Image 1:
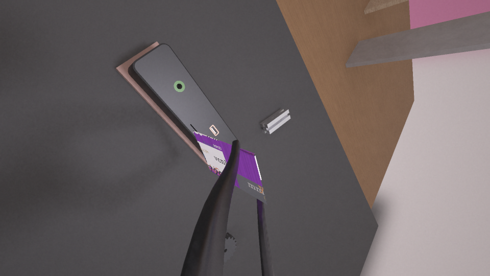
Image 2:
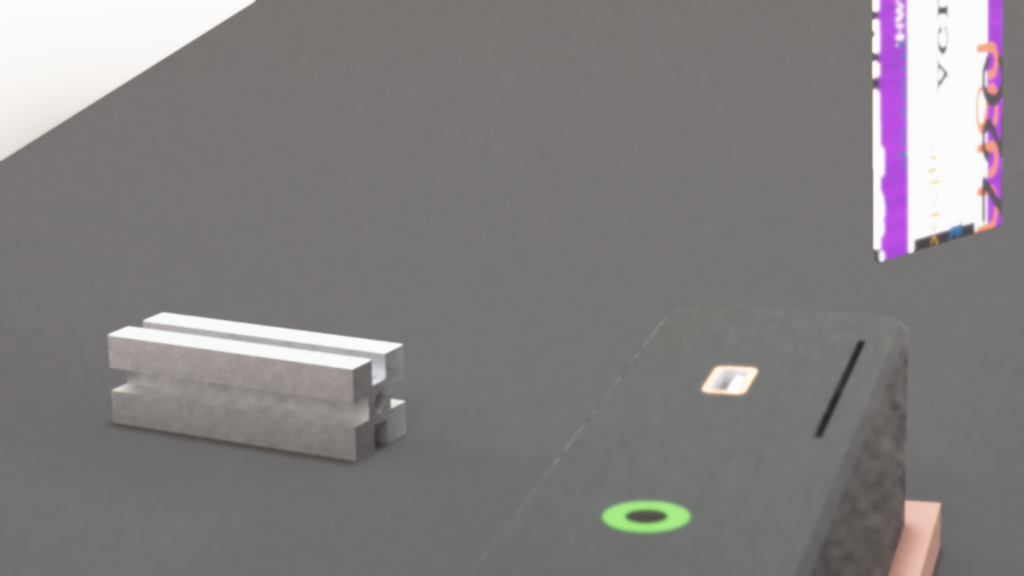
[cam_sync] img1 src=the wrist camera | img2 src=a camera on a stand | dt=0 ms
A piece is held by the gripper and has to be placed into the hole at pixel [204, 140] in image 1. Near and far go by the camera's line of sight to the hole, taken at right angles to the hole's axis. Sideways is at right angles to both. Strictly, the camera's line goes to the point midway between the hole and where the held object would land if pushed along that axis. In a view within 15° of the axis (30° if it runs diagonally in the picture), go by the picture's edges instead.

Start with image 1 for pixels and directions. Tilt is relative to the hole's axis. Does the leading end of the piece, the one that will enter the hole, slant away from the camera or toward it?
toward
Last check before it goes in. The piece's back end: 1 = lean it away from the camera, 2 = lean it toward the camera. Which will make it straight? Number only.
2
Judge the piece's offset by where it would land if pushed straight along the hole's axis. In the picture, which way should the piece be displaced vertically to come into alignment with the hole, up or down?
Up
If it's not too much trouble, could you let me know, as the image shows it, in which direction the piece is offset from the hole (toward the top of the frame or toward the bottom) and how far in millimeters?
Toward the bottom of the frame, 13.2 mm
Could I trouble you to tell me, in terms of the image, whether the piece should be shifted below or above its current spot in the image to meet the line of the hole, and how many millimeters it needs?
Above, 13.2 mm
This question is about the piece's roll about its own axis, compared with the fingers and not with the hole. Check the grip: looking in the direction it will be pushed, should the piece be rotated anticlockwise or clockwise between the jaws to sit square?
It should be rotated anticlockwise between the jaws.
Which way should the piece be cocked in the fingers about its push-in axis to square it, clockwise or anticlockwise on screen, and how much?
anticlockwise, 2°
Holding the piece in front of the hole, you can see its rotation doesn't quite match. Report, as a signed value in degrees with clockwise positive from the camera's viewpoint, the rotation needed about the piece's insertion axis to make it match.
-15 degrees
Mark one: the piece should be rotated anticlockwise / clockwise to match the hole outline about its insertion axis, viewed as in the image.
anticlockwise
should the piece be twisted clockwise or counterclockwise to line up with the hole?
counterclockwise
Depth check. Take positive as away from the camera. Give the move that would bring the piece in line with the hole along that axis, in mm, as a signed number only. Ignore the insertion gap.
+10.0
